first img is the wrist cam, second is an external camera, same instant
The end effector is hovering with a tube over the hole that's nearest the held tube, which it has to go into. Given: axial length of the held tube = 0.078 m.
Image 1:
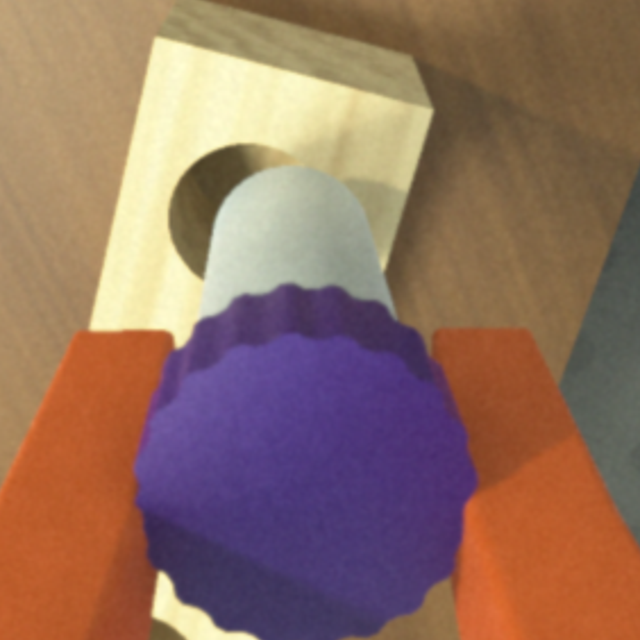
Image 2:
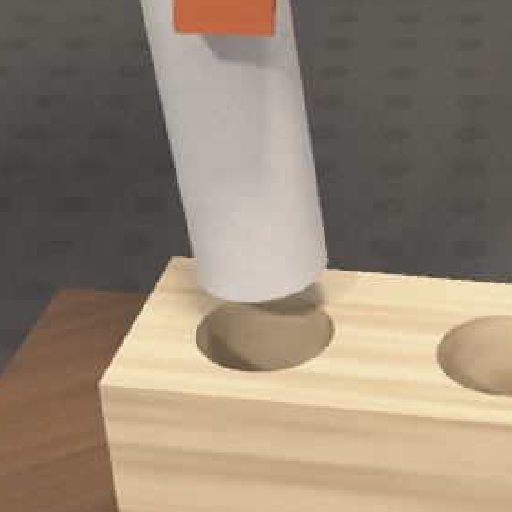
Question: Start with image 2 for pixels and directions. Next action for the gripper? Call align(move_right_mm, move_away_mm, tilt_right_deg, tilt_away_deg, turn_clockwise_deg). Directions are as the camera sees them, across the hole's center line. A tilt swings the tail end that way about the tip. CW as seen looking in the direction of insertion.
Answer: align(-0.6, -6.1, 5, -1, 0)
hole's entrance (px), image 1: x=248, y=220
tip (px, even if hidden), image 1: x=291, y=241
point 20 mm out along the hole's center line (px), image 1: x=241, y=271
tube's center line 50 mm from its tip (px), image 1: x=298, y=371
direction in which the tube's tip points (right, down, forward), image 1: [-0.04, -0.27, 0.96]
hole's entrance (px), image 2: x=264, y=332
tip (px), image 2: x=264, y=272
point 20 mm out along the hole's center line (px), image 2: x=256, y=223
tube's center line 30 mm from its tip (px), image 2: x=233, y=100
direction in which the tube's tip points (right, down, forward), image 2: [0.11, 0.82, 0.57]
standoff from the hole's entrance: 7.5 mm
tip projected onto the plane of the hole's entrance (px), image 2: x=267, y=311
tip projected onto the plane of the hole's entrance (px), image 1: x=292, y=223
